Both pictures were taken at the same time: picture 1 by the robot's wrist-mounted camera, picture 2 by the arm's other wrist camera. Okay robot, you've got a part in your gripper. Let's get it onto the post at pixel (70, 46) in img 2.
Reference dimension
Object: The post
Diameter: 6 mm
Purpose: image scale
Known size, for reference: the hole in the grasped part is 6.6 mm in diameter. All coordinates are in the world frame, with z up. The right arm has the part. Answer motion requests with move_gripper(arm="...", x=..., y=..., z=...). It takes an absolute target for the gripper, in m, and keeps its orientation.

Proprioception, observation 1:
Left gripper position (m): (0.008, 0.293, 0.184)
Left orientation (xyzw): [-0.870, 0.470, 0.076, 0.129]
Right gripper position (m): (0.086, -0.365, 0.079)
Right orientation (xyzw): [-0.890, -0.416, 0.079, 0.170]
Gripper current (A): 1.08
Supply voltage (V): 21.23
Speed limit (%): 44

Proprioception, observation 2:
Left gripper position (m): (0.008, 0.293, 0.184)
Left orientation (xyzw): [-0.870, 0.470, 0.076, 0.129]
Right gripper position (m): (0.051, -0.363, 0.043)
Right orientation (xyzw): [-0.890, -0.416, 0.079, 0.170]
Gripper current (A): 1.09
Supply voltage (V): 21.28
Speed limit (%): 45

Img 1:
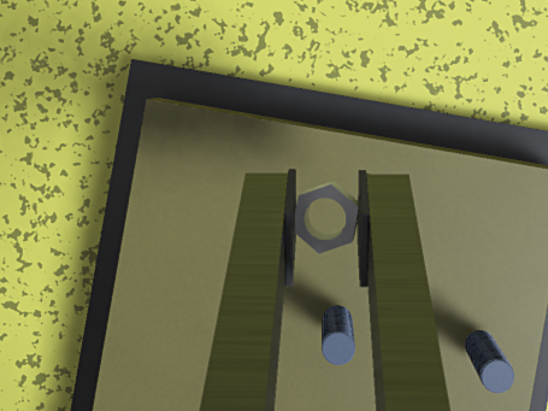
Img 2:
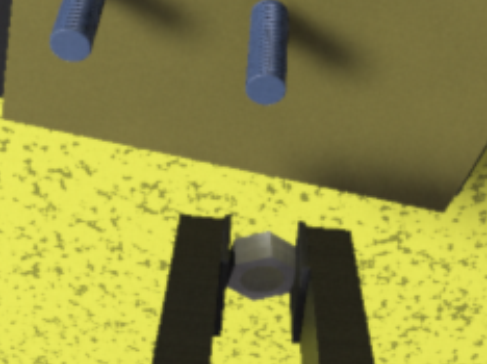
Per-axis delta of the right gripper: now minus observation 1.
(-0.035, 0.002, -0.036)

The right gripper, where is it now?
(0.051, -0.363, 0.043)
